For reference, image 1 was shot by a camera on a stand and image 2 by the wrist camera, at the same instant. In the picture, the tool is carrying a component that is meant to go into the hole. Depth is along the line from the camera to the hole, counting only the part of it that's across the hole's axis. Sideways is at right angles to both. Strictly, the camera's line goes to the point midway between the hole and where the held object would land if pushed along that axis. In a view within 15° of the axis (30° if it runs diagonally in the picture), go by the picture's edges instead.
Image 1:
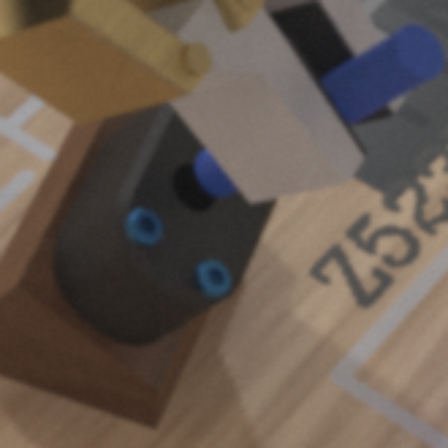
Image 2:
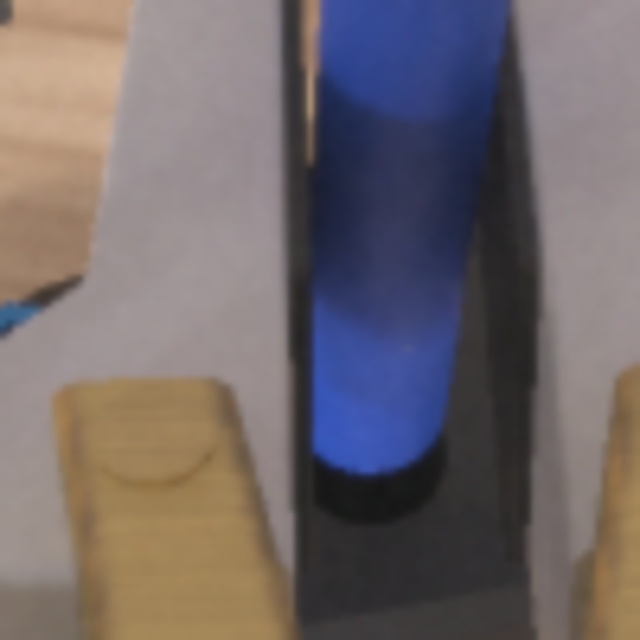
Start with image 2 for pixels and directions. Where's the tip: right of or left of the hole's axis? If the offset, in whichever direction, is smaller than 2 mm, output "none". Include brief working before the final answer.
Tip at [368, 400], hole at [370, 451]
Gap along the axis ≈ 6.3 mm
Pushed straight in, it lands at [368, 449]
Its miss has a component of 1.6 px left
Scale that way ≈ 18.62 px/mm
Offset = 1.6 / 18.62 = 0.1 mm
So: none

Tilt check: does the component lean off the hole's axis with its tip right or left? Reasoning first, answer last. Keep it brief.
Tip at [368, 400]
30 mm back along its center line: [403, 96]
If it were straight, that would be at [369, 116]
The difference has a component of 33.7 px right
At about 22.4 px/mm, that's 33.7 / 22.4 = 1.5 mm
Its rear end leans asin(1.5 / 30) = 3° that way, so its tip points left
So: Left

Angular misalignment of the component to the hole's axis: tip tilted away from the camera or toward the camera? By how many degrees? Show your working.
Tip at [368, 400]
30 mm back along its center line: [403, 96]
If it were straight, that would be at [369, 116]
The difference has a component of 20.0 px away from the camera
At about 19.77 px/mm, that's 20.0 / 19.77 = 1.0 mm
Its rear end leans asin(1.0 / 30) = 2° that way, so its tip points toward the camera
So: Toward, 2 degrees

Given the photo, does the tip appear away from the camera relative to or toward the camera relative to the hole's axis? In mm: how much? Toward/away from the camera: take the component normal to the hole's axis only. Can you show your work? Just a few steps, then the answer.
Image 2: tip at [368, 400], hole at [370, 451]
Image 1: tip at [217, 172], hole at [194, 187]
Let g be the gap along the axis, d the offset away from image 2's camera, and s the offset to the right in image 2
s ≈ -0.1 mm
In image 2 it looks 2.6 mm out along the axis: 0.39 g + 0.92 d = 2.6
In image 1 it looks 4.3 mm out along the axis: 0.66 g + 0.16 d - 0.73 s = 4.3
Solving: g = 6.4 mm, d = 0.1 mm
So: Away, 0.1 mm
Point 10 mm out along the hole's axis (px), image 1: [230, 163]
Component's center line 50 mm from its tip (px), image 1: [417, 52]
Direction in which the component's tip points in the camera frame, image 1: [-0.42, 0.38, 0.82]
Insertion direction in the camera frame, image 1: [-0.42, 0.44, 0.79]
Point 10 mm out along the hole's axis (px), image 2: [370, 371]
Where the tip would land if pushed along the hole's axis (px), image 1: [195, 187]
